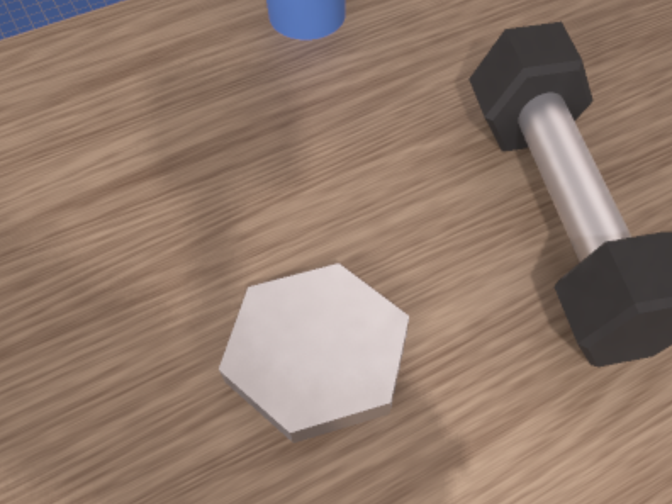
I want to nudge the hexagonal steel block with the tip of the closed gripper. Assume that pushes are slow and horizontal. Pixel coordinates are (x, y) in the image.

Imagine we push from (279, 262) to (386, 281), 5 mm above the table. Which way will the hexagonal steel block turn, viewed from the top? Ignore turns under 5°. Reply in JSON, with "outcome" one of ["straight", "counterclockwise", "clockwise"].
{"outcome": "clockwise"}
